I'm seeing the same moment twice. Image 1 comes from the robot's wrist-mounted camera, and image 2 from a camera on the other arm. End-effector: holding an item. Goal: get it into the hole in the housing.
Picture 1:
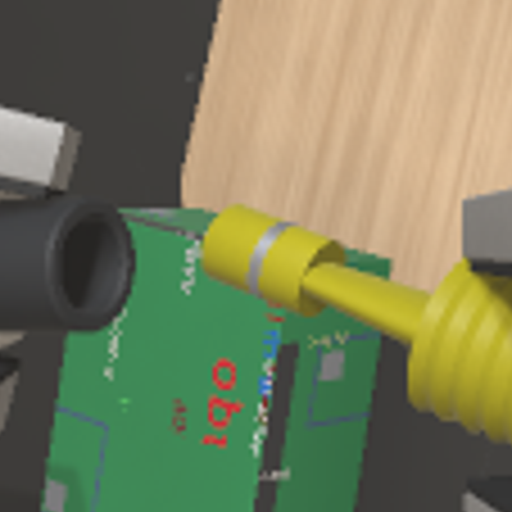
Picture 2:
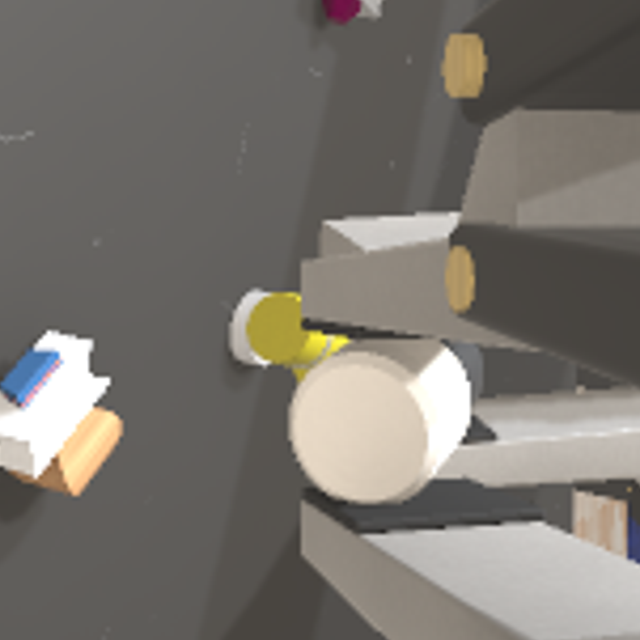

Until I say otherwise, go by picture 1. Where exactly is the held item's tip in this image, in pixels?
(225, 240)

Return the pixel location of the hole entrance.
(95, 264)

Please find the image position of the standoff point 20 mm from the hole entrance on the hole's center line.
(273, 262)

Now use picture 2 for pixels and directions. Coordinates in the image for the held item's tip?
(278, 327)

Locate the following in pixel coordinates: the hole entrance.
(429, 368)

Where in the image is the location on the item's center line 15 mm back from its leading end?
(317, 338)

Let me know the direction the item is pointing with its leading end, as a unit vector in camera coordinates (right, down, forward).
[-0.22, -0.23, -0.95]

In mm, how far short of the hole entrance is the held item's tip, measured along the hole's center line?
1.5 mm

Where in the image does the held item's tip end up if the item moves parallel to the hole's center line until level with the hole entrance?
(273, 330)

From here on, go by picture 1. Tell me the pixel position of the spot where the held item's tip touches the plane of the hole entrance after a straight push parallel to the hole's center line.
(213, 240)

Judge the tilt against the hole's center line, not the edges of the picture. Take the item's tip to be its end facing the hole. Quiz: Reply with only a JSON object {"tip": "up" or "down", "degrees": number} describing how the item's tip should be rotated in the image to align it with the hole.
{"tip": "down", "degrees": 20}

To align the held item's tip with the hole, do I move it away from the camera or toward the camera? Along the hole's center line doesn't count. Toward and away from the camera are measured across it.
Toward

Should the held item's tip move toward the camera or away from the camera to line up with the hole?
Toward

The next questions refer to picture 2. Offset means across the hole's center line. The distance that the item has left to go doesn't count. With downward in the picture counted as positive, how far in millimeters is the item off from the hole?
-3.2 mm

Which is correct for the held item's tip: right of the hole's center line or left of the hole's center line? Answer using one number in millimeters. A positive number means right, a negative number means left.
-19.3

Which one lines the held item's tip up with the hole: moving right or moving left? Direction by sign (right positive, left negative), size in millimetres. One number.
19.3
